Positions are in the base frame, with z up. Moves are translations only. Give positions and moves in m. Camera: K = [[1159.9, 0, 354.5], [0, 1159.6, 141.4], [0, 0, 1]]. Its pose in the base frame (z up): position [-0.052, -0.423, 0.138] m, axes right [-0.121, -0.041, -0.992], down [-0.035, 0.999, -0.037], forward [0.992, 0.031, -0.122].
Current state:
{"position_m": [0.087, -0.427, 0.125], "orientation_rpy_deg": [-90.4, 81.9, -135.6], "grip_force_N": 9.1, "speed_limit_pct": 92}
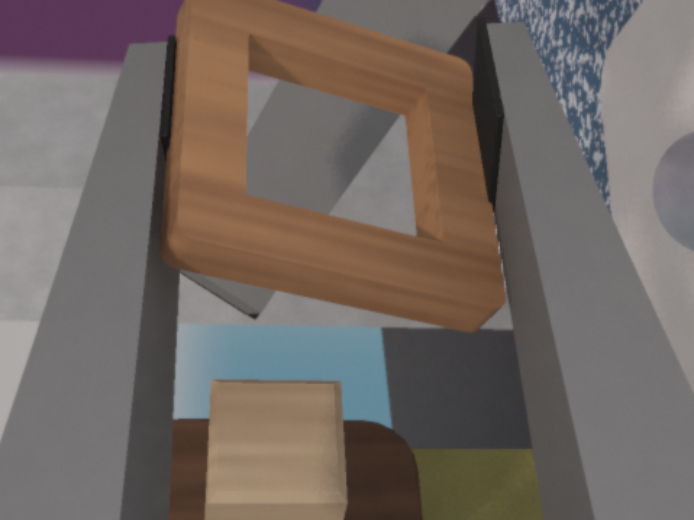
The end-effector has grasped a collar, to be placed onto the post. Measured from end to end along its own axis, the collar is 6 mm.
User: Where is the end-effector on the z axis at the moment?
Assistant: 0.125 m

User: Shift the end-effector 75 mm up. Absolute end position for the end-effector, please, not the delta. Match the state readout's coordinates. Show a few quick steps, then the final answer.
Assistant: Now at [0.087, -0.427, 0.125]
Move by [0.000, 0.000, 0.075]
x: 0.087 + 0.000 = 0.087
y: -0.427 + 0.000 = -0.427
z: 0.125 + 0.075 = 0.200
So: [0.087, -0.427, 0.200]

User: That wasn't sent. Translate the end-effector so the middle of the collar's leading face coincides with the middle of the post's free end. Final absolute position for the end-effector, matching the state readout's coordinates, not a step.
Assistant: [0.117, -0.387, 0.127]
